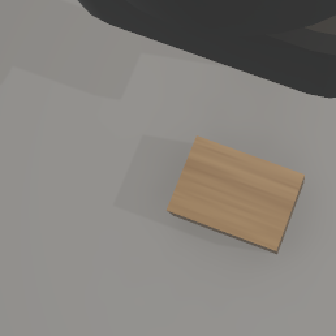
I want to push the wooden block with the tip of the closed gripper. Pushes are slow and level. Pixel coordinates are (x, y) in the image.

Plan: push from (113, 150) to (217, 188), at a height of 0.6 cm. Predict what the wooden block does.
It slides along with almost no turn.
